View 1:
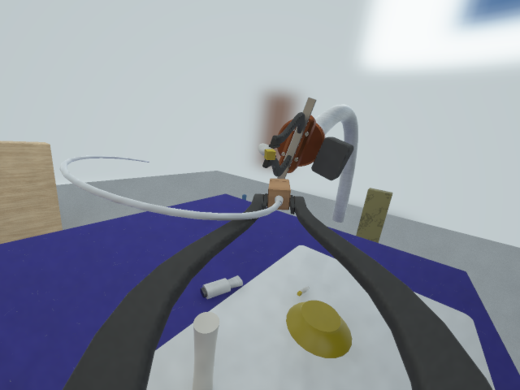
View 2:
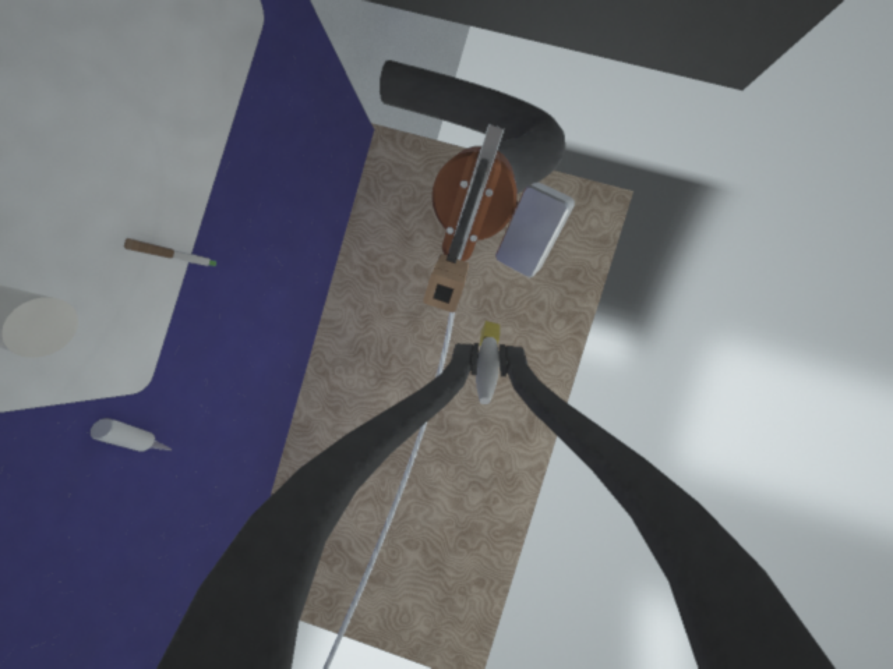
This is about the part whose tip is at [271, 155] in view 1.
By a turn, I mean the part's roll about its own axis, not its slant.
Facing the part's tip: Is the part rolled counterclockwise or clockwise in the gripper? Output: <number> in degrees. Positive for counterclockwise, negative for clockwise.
15
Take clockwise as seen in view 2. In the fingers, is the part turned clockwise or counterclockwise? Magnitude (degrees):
clockwise, 15°
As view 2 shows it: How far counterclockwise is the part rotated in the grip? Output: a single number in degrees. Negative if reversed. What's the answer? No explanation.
-15
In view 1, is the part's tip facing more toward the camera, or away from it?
toward
